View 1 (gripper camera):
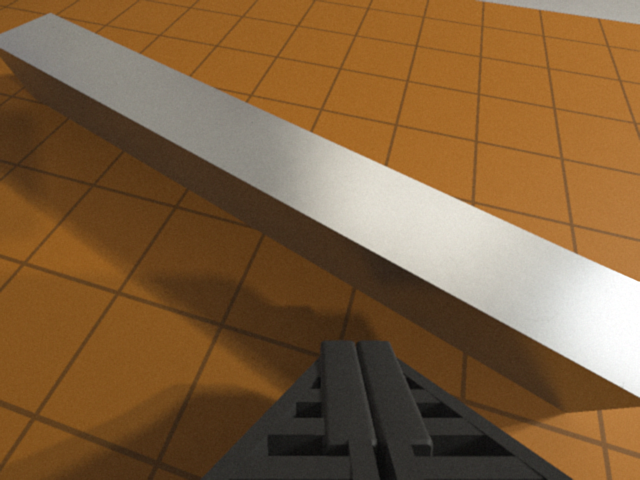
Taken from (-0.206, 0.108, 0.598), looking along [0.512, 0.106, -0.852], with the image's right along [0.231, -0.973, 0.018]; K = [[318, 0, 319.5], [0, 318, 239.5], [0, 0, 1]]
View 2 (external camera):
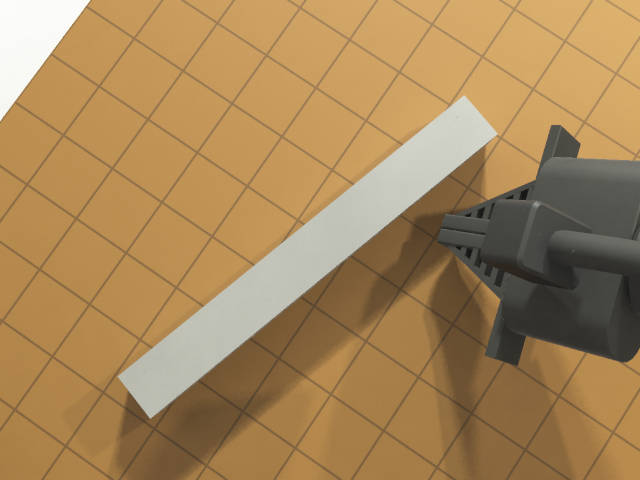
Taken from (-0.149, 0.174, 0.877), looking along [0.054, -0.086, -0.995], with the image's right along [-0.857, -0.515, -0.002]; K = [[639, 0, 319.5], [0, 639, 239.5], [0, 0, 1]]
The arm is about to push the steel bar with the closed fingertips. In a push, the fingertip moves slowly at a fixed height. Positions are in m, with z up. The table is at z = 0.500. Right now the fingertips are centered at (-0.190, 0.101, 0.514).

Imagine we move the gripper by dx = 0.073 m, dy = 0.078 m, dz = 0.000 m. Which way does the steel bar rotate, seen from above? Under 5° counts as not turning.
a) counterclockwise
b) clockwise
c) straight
c
